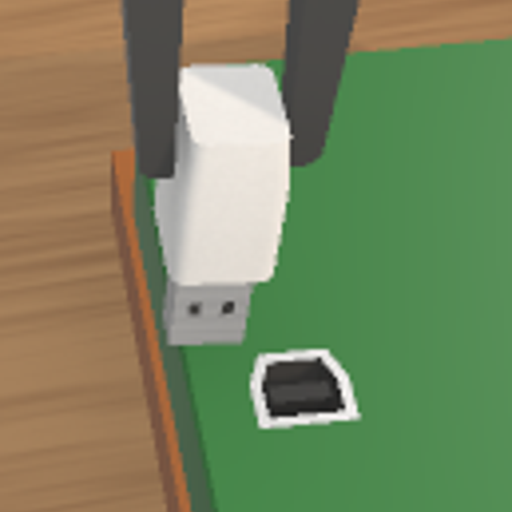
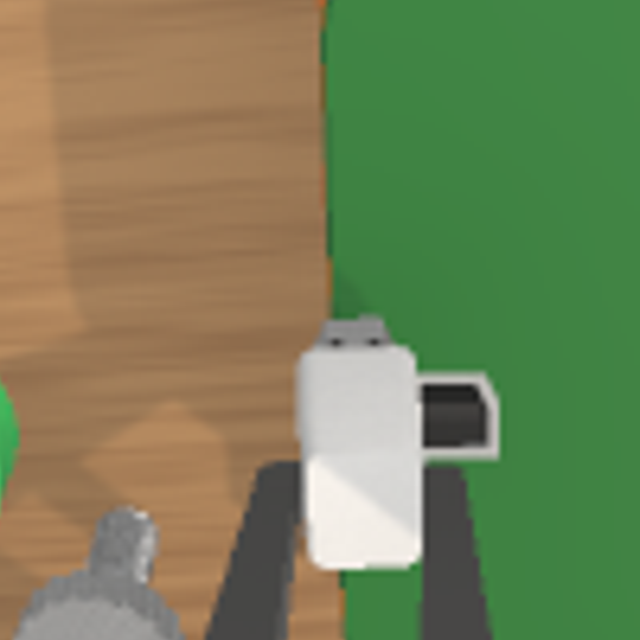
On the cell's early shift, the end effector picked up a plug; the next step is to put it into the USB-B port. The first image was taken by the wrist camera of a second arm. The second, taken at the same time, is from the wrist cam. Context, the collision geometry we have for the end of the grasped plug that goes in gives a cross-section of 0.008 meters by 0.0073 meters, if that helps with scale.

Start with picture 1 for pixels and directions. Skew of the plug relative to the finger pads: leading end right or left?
Left

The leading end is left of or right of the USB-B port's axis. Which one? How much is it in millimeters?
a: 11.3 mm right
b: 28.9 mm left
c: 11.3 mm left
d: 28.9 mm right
c

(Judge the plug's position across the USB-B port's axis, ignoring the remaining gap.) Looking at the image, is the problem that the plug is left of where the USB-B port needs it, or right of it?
It's left of it.

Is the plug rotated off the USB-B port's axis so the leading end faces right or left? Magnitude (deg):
3° left

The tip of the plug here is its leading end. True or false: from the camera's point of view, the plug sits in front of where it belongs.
False

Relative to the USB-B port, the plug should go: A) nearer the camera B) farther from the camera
A

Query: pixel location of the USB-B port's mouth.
(300, 387)

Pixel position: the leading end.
(200, 320)

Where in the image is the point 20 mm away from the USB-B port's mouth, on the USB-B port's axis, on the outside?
(316, 260)

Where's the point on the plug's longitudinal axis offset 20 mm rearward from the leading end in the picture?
(220, 185)

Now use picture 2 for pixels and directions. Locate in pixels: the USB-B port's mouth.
(449, 415)

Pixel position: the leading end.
(354, 350)

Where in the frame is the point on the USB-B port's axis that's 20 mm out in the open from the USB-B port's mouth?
(449, 523)

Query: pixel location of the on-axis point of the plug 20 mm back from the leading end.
(360, 449)

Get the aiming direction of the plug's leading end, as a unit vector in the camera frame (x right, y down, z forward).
[-0.07, -0.32, 0.94]

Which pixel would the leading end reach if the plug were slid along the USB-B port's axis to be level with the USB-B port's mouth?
(355, 340)

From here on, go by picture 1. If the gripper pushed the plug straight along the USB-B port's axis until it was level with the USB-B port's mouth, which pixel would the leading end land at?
(199, 332)

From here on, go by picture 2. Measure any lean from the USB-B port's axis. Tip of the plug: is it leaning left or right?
Left.

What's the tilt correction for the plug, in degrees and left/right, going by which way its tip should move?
4° right

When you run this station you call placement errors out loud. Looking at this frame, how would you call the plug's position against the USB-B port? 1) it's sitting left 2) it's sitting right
1
